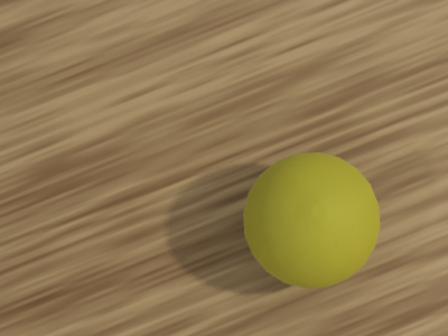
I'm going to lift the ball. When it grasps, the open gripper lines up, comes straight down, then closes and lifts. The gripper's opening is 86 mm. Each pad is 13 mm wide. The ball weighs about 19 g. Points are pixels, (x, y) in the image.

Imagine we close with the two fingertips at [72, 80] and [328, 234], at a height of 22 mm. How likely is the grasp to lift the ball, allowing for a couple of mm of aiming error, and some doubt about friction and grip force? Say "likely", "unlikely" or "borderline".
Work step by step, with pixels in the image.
Way in: a finger hits the ball at [340, 221].
Answer: unlikely
